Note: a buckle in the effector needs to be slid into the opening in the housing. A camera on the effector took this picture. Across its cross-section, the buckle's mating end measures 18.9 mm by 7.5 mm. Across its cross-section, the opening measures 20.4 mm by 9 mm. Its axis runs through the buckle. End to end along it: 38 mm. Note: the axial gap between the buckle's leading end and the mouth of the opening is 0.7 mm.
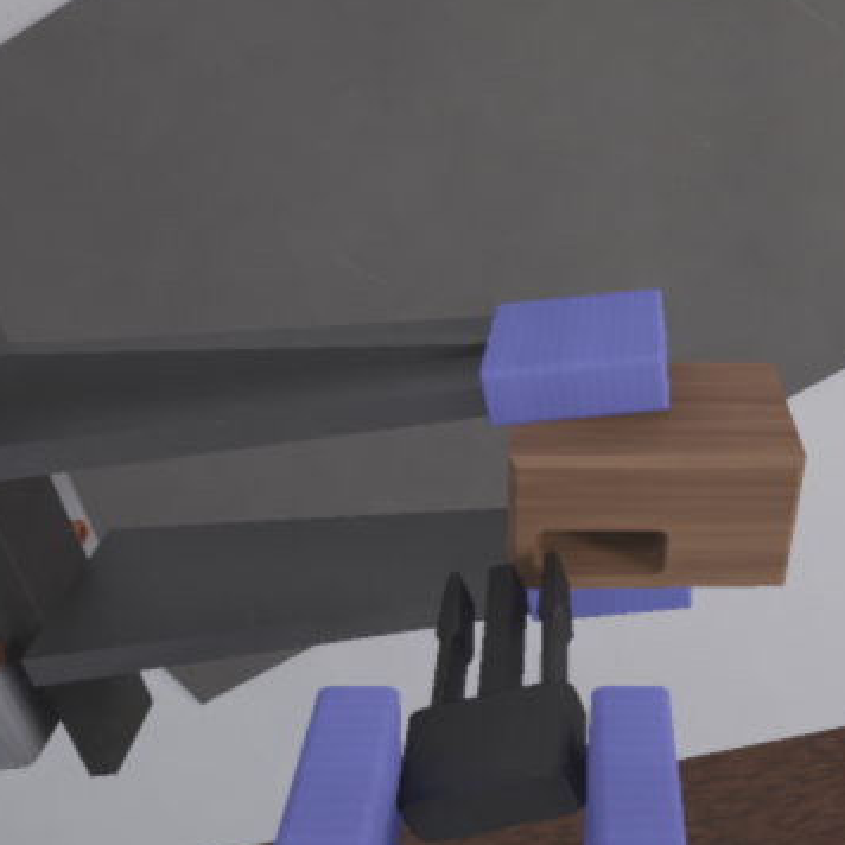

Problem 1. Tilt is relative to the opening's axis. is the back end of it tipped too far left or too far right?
left
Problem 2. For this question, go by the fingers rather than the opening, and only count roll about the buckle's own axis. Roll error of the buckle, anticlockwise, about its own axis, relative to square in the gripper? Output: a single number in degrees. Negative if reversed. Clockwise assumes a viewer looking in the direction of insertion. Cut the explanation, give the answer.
18
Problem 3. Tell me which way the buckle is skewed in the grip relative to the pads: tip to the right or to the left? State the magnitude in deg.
0°
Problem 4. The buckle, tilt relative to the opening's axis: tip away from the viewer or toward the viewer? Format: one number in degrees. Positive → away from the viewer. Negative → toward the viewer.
-4
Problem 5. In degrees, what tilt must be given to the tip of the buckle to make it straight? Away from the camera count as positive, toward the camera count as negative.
+4°
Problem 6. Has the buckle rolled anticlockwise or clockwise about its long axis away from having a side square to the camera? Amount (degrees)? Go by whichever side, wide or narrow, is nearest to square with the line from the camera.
anticlockwise, 21°
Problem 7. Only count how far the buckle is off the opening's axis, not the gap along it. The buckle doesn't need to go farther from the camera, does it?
No, it doesn't.
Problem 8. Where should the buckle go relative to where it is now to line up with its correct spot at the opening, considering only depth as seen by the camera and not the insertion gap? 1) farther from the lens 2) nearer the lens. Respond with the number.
2
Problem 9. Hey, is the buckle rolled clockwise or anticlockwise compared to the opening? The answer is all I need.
anticlockwise
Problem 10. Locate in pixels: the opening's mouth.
(600, 553)
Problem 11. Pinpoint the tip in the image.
(509, 579)
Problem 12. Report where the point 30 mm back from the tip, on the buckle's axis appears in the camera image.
(496, 752)
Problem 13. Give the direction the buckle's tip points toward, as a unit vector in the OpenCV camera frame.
[-0.07, -0.54, 0.84]
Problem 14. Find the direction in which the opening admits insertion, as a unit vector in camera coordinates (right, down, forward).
[-0.11, -0.47, 0.87]
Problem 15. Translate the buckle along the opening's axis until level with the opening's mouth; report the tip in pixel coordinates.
(509, 575)
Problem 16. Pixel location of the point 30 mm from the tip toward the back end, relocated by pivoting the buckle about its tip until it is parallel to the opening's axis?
(503, 741)
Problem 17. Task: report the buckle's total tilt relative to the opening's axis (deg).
4°
